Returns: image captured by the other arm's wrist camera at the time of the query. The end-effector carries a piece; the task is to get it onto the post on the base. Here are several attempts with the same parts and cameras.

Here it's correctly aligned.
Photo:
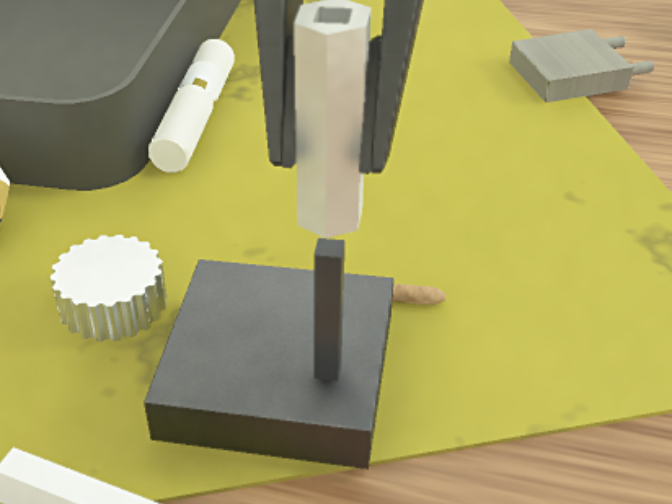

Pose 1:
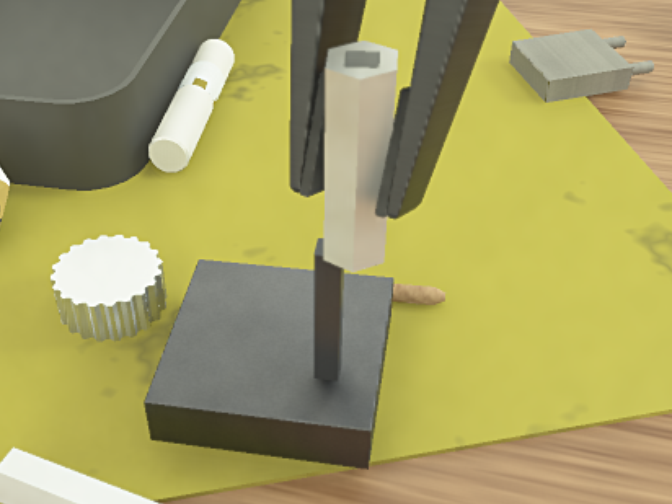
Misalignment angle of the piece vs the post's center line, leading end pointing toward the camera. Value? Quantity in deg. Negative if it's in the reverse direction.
0.0
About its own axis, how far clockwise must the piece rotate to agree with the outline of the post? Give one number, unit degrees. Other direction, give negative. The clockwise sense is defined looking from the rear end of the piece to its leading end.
4.0
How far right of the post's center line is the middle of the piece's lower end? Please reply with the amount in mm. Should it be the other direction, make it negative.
6
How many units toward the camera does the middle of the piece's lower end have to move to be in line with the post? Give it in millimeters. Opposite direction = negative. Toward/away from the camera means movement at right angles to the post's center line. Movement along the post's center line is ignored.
-1

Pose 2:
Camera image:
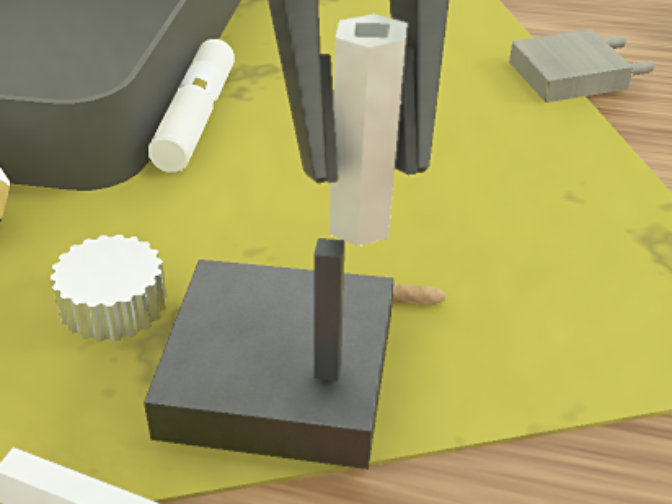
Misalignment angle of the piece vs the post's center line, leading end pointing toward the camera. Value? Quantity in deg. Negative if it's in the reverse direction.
2.0
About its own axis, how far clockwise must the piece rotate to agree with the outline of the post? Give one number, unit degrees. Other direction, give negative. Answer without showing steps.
2.5
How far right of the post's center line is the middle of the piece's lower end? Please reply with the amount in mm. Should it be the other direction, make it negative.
7
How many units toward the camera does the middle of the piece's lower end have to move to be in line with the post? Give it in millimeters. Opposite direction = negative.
5

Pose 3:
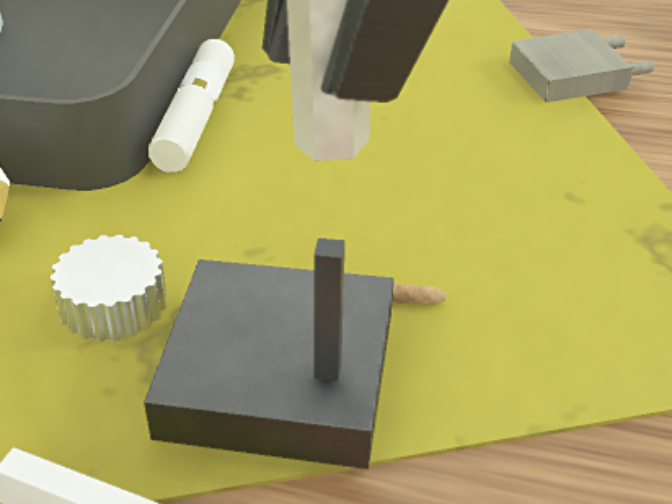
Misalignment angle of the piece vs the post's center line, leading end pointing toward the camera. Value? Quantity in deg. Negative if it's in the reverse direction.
1.4
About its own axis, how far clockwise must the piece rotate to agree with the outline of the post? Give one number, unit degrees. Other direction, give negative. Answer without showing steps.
-17.6
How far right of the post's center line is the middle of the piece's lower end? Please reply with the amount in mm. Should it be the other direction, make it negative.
0
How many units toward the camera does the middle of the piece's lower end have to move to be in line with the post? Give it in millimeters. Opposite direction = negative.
-1

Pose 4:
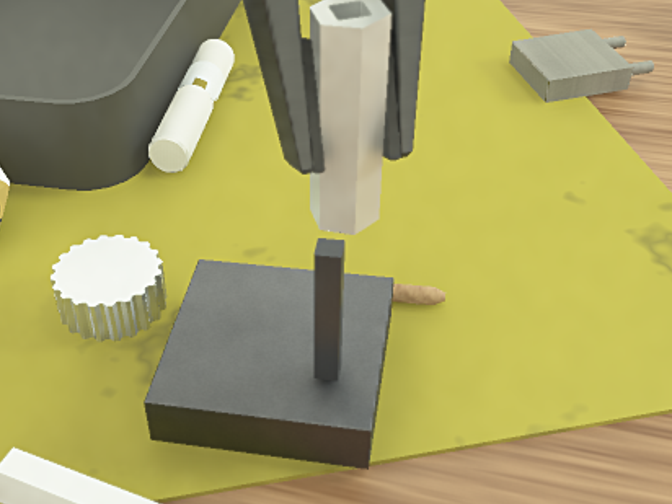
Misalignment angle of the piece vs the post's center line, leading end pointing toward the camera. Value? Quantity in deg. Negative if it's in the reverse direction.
0.0
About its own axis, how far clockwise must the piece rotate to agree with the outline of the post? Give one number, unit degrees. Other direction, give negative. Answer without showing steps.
24.5
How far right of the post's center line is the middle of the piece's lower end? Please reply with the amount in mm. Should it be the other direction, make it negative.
3
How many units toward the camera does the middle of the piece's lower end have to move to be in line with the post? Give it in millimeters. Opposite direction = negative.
-1

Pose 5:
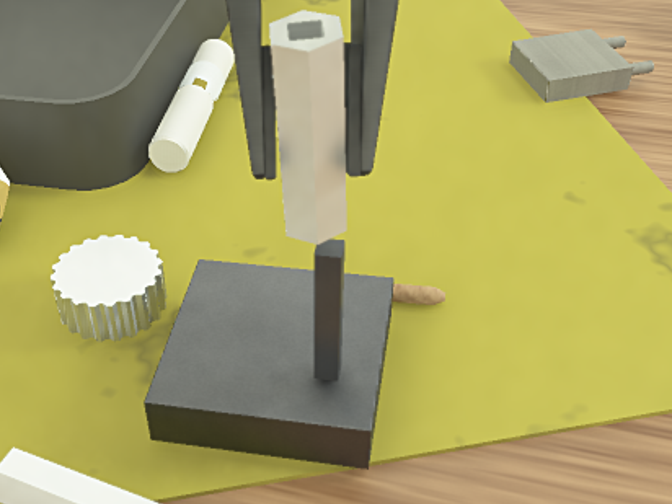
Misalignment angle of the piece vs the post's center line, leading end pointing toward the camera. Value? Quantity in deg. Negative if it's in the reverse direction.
-2.9
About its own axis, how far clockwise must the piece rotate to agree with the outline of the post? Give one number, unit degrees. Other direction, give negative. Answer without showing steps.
13.5
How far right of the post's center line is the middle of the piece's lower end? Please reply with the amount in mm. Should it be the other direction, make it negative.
-3
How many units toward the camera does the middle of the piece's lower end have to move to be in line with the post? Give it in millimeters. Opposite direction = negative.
1
